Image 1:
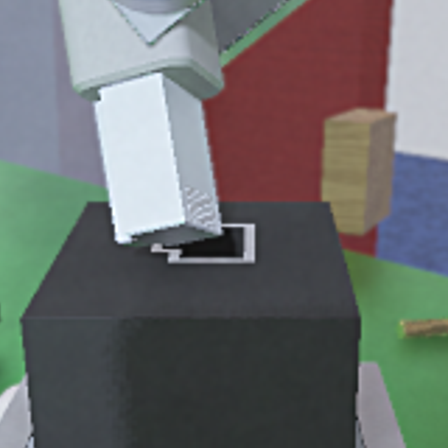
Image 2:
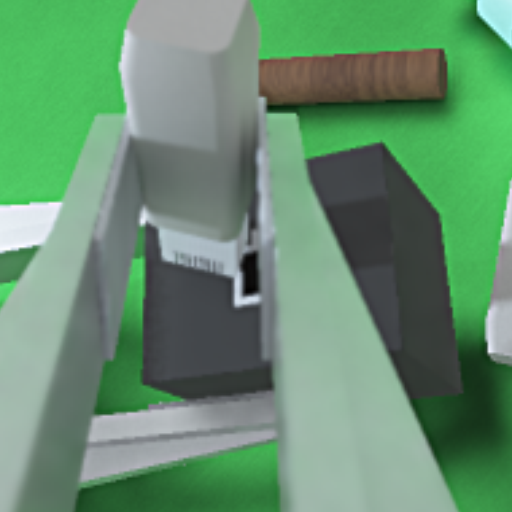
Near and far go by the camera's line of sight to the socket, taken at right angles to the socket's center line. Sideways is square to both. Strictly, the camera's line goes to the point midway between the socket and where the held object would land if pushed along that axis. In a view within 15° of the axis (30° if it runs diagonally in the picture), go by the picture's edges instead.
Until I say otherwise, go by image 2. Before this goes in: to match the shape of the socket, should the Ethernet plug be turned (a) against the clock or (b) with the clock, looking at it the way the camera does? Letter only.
a

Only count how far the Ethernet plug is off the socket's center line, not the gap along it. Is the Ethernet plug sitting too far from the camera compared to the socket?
Yes

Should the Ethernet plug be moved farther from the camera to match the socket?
No

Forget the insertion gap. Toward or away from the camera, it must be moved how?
Toward the camera

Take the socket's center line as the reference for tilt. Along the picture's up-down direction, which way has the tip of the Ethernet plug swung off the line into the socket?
Downward

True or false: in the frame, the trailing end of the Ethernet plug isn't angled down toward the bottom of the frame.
True

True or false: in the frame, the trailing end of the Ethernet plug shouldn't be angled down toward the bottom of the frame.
False

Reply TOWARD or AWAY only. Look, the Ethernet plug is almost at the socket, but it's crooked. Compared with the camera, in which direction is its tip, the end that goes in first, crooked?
AWAY
